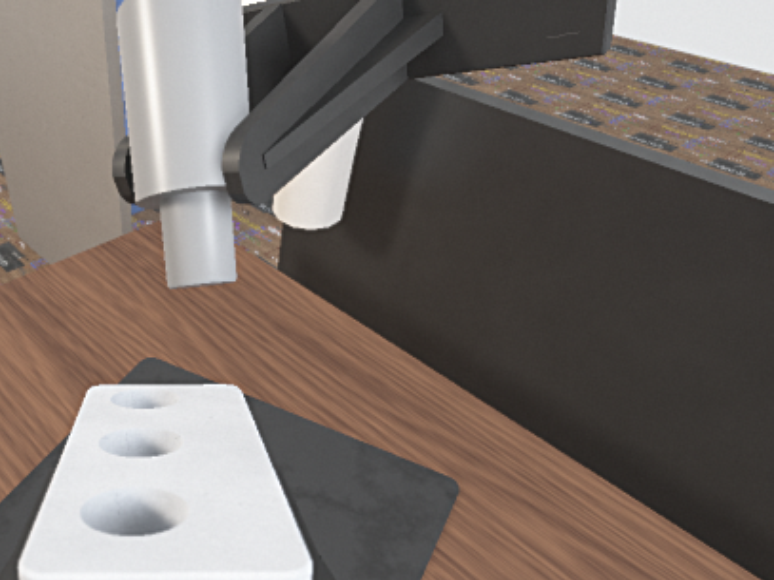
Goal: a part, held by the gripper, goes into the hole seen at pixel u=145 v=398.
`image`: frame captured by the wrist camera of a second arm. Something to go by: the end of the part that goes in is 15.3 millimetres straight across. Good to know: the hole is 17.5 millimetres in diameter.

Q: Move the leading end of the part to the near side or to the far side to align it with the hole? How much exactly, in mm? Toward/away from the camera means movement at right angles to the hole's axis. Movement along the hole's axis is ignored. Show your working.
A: Tip at [202, 285], hole at [145, 398]
Gap along the axis ≈ 28.5 mm
Pushed straight in, it lands at [200, 408]
Its miss has a component of 10.3 px to the near side
Scale that way ≈ 1.21 px/mm
Offset = 10.3 / 1.21 = 8.5 mm
Answer: far side, 8.5 mm
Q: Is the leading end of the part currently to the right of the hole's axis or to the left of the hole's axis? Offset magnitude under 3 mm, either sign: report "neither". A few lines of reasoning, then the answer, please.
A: Tip at [202, 285], hole at [145, 398]
Gap along the axis ≈ 28.5 mm
Pushed straight in, it lands at [200, 408]
Its miss has a component of 55.1 px right
Scale that way ≈ 4.1 px/mm
Offset = 55.1 / 4.1 = 13.4 mm
Answer: right
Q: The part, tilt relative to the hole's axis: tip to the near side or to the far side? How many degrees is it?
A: near side, 9°
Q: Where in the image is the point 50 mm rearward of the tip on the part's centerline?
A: [180, 32]
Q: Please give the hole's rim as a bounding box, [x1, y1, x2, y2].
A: [110, 388, 179, 408]
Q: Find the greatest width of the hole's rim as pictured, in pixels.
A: 70 px
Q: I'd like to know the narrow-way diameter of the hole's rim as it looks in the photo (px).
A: 20 px
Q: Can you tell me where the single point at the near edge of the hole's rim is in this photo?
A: [143, 408]
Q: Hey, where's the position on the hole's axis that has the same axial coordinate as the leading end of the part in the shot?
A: [143, 280]
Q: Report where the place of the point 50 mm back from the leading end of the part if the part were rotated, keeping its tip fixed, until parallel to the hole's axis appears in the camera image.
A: [206, 16]
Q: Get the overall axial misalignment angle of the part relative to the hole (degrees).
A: 11°
